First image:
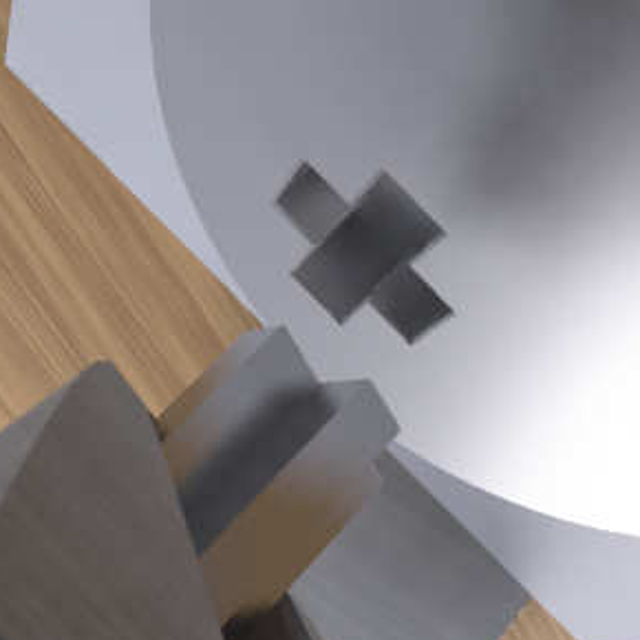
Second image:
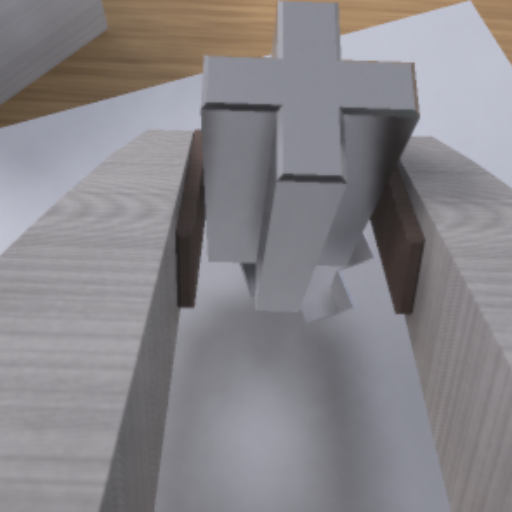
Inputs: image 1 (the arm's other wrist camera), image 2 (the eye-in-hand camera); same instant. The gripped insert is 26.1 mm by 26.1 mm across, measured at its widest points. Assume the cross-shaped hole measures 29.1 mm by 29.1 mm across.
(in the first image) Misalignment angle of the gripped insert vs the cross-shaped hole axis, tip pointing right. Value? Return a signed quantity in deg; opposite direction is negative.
0.5
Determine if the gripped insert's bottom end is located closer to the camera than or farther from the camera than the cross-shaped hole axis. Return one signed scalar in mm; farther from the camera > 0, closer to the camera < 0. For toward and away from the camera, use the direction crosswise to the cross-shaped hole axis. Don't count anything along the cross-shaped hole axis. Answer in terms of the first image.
-3.4
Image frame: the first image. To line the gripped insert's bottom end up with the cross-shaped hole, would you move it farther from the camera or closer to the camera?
farther
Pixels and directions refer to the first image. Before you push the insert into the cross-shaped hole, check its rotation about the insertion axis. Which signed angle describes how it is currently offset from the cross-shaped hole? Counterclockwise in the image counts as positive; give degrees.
-20.4°
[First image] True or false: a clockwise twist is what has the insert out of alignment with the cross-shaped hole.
True
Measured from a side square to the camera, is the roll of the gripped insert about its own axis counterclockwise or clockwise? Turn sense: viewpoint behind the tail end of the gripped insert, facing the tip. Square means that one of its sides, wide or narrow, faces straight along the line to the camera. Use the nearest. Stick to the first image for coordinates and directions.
clockwise
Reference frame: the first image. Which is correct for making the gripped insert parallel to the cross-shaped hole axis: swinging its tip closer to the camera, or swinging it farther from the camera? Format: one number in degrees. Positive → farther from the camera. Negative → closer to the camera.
-0.9
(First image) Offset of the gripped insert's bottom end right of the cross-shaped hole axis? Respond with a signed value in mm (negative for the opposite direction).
10.2
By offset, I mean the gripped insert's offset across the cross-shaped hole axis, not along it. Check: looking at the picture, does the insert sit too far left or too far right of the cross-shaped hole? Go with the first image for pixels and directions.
Too far right
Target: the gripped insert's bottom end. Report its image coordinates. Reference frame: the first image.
x=317, y=405
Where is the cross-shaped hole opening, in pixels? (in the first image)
x=359, y=255
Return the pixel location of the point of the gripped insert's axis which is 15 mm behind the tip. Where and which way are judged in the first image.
x=244, y=481
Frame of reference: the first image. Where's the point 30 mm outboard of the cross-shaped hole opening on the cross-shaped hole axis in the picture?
x=223, y=392
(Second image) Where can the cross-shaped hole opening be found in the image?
x=306, y=254
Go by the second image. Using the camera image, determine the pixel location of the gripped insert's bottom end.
x=276, y=245
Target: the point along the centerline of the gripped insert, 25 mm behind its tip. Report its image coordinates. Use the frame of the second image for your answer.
x=288, y=190
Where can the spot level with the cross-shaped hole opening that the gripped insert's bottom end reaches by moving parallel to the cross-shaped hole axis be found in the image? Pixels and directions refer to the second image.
x=270, y=283
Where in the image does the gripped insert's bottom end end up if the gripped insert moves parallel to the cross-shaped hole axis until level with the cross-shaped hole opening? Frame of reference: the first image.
x=422, y=293
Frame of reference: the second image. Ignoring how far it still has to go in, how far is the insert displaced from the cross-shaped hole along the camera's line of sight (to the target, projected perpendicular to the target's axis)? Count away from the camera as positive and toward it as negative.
-8.7 mm
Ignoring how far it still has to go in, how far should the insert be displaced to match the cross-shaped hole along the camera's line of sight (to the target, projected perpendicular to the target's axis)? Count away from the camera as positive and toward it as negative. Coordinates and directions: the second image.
+8.7 mm
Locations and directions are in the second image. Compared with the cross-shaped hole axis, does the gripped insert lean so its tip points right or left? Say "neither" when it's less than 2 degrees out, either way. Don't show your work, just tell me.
neither
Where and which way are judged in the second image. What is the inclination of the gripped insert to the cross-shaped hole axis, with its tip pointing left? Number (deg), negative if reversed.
0.9
